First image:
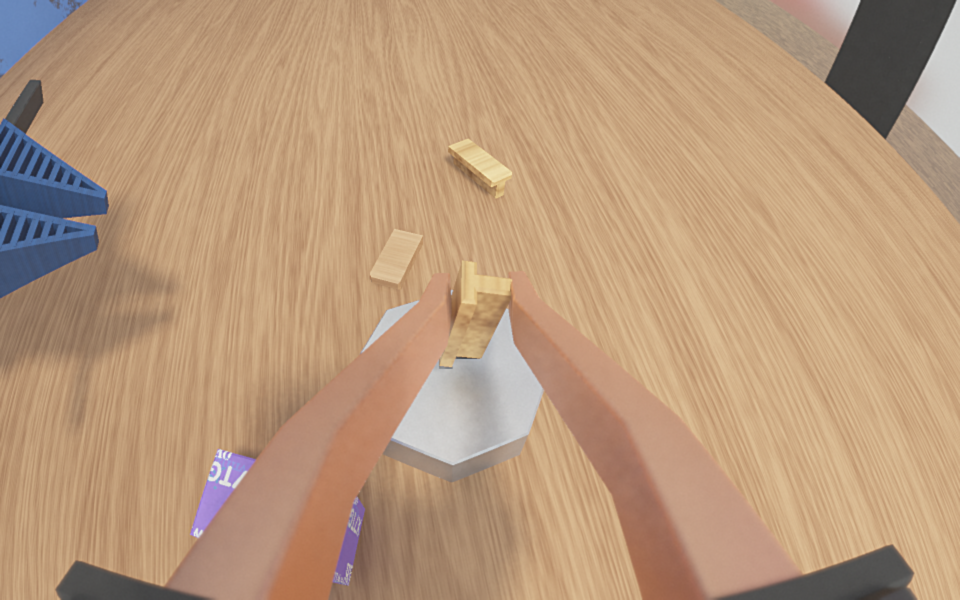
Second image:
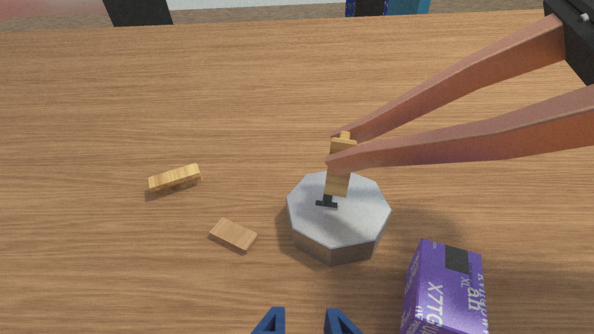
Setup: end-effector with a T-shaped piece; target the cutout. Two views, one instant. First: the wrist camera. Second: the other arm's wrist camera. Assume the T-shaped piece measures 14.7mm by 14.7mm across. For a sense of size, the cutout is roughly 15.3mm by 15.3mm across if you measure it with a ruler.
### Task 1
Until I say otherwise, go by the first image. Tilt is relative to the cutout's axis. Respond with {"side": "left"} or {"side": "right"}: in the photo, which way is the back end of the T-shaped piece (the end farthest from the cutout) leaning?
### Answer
{"side": "right"}
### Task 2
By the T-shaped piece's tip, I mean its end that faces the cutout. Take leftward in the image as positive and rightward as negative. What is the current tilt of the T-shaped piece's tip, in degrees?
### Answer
9°
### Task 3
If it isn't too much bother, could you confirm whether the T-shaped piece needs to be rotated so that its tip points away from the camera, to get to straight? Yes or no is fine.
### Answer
No
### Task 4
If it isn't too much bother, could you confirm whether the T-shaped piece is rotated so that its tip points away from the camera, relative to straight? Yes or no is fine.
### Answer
Yes
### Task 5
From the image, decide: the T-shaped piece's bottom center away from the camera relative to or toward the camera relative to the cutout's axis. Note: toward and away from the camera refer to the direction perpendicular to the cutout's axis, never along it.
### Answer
Toward
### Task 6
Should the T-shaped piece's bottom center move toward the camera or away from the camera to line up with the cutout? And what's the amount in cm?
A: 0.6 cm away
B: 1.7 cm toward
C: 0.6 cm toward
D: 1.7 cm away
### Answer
A
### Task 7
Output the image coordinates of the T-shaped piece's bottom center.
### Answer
x=460, y=350
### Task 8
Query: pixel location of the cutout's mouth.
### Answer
x=459, y=351
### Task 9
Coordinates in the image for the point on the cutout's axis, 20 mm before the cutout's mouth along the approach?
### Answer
x=461, y=320
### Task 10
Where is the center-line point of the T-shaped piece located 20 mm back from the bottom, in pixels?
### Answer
x=472, y=321
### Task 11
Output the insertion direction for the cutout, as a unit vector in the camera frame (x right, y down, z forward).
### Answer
[-0.07, 0.61, 0.79]
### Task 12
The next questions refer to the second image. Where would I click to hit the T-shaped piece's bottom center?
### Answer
x=335, y=190
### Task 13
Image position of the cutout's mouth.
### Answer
x=327, y=198
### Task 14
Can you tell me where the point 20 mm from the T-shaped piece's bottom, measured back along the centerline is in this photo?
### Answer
x=339, y=165
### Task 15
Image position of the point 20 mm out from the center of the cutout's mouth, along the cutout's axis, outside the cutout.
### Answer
x=328, y=178
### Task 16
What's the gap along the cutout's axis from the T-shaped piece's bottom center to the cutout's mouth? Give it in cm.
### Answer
1.0 cm
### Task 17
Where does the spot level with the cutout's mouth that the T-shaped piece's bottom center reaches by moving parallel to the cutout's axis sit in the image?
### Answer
x=335, y=199
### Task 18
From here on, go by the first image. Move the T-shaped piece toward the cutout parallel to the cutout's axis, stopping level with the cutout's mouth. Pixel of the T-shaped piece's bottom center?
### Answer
x=459, y=364
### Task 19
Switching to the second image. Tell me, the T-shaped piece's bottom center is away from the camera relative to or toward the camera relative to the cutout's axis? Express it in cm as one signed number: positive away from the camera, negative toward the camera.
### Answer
-0.1
